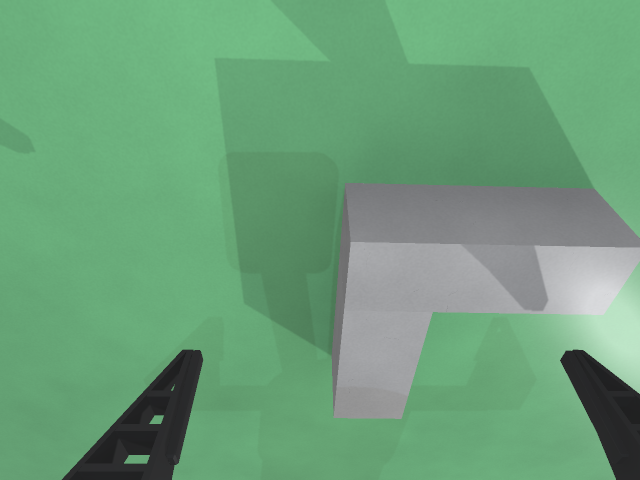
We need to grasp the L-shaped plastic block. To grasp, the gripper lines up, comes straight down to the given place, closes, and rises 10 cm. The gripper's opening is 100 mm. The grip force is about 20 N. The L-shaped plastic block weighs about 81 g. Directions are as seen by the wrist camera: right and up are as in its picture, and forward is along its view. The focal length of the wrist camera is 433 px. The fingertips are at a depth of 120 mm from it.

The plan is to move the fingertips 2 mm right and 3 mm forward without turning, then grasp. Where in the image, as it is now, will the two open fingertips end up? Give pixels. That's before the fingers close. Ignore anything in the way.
(213, 350) and (564, 350)

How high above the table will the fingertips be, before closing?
33 mm

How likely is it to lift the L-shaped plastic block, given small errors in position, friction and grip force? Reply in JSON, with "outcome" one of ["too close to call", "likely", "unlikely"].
{"outcome": "unlikely"}
